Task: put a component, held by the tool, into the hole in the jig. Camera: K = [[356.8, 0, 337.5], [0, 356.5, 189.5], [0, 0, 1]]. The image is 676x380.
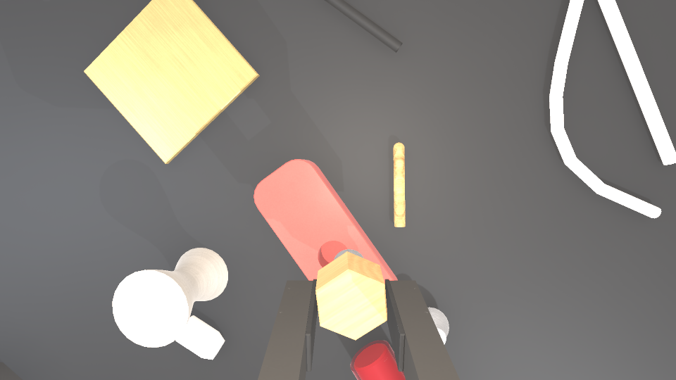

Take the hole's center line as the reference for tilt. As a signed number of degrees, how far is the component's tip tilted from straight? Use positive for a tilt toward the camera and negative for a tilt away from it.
+7°
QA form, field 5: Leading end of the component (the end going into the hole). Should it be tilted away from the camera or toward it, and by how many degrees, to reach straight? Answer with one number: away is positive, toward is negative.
7°
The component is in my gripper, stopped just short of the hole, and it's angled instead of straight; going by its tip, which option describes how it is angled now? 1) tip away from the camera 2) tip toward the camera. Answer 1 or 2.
2
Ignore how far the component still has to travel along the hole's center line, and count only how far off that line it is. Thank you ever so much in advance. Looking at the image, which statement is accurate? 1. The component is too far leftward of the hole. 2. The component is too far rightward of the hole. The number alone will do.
2
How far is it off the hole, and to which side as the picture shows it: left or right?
8.6 mm to the right
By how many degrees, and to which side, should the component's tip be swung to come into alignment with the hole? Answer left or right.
7 degrees, right
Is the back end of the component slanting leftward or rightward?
It slants rightward.
